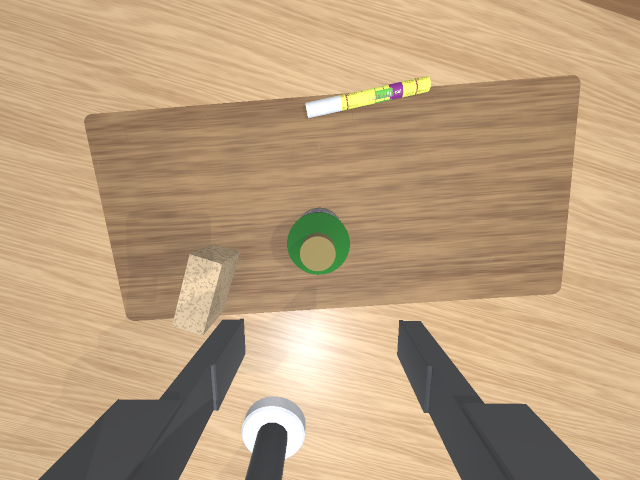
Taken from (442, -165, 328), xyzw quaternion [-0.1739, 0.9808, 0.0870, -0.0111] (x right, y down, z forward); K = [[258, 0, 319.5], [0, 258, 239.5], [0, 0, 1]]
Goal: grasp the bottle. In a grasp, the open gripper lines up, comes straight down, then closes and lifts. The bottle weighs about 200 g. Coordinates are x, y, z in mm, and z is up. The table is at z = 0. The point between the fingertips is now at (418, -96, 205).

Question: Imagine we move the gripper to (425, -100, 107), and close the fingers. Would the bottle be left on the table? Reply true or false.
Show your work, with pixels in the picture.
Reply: Open fingertips: (271, 269) and (360, 270)
Their height above the table: 107 mm
Way in: clear.
The fingers overlap it by 24 mm from their tips.
They meet a corner or a slope.
That's too steep for friction to hold.
Answer: true
